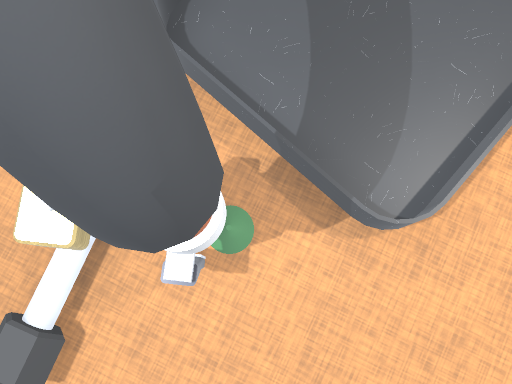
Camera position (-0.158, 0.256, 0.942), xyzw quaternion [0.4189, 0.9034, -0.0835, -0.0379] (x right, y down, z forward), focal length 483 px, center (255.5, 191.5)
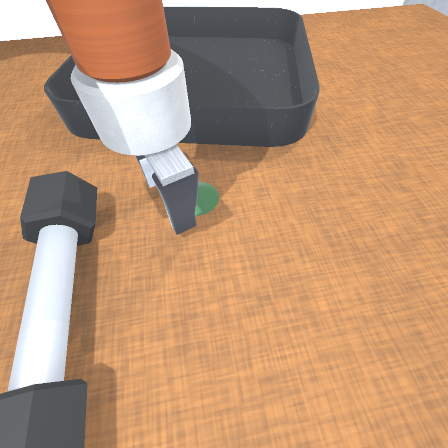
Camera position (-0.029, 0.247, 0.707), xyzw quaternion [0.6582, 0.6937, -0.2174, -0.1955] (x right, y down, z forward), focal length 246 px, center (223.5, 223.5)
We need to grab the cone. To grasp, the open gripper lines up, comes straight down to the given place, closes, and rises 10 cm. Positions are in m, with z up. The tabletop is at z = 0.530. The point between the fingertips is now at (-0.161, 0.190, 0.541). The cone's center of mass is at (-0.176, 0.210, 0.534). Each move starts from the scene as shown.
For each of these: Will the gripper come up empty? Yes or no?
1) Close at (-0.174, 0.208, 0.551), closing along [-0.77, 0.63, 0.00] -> Yes
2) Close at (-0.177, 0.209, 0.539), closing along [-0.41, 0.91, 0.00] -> Yes
